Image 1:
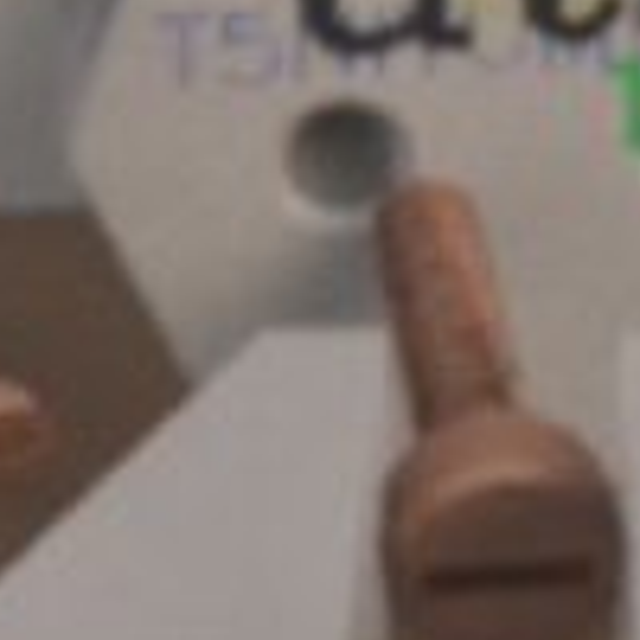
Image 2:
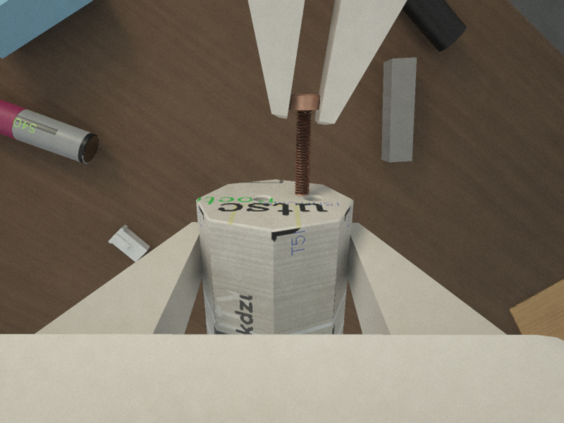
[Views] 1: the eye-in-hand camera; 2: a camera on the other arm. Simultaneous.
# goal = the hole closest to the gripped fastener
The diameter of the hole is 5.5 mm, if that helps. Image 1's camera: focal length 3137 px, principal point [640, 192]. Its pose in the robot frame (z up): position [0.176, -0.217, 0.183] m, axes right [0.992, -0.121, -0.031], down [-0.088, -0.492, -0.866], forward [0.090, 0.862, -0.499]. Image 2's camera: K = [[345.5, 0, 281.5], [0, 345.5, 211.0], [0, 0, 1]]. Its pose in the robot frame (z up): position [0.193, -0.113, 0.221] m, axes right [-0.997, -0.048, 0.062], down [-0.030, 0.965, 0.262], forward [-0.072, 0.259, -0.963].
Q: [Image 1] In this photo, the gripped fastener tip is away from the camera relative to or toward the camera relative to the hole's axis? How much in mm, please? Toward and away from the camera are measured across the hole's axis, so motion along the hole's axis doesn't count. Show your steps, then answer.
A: Image 1: tip at [423, 219], hole at [343, 164]
Image 2: tip at [301, 194], hole at [313, 198]
Let g be the gap along the axis, d the offset away from image 1's camera, and s the offset to the right in image 1
s ≈ 3.1 mm
In image 1 it looks 3.2 mm out along the axis: 0.41 g + 0.91 d - 0.02 s = 3.2
In image 2 it looks 1.2 mm out along the axis: 0.95 g + 0.29 d - 0.08 s = 1.2
Solving: g = 0.5 mm, d = 3.4 mm
=> away, 3.4 mm
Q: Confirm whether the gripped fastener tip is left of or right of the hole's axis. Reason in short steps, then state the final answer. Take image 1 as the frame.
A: Tip at [423, 219], hole at [343, 164]
Gap along the axis ≈ 0.5 mm
Pushed straight in, it lands at [422, 215]
Its miss has a component of 66.4 px right
Scale that way ≈ 21.39 px/mm
Offset = 66.4 / 21.39 = 3.1 mm
=> right
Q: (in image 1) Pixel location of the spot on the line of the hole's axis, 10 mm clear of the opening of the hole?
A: [361, 257]
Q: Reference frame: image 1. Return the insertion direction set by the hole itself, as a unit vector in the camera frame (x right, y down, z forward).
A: [-0.16, -0.41, 0.90]
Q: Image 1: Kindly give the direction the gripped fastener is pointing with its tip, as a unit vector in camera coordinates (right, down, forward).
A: [-0.16, -0.42, 0.89]
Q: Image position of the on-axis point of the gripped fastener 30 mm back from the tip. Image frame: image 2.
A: [304, 99]
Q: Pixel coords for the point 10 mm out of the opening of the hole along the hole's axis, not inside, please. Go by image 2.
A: [314, 167]
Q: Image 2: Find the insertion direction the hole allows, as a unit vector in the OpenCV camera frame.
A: [-0.01, 0.94, 0.34]
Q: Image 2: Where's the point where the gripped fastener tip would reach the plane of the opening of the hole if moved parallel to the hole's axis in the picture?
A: [301, 195]
